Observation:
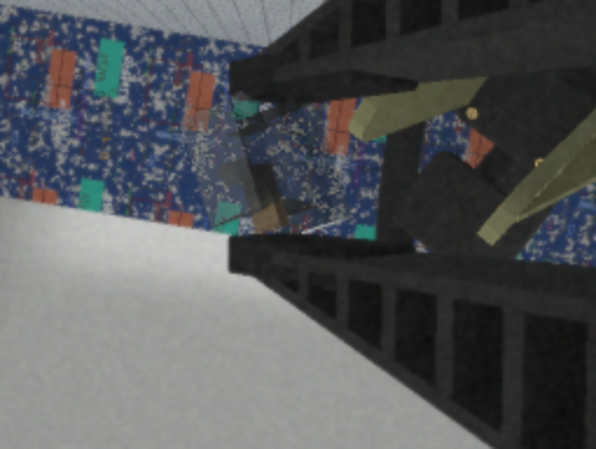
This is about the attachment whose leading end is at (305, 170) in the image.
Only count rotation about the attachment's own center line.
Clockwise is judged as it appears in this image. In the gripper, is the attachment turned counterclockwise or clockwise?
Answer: Counterclockwise
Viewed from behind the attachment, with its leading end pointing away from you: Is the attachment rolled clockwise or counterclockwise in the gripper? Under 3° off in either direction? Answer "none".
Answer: Counterclockwise
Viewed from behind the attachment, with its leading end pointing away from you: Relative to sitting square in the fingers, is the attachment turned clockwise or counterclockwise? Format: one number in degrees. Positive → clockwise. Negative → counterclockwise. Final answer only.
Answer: -19
